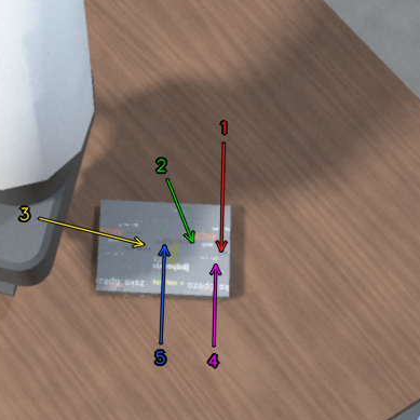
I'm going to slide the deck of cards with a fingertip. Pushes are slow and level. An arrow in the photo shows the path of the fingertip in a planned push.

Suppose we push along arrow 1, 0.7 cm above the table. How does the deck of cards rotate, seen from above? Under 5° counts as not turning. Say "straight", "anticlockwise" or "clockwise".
clockwise
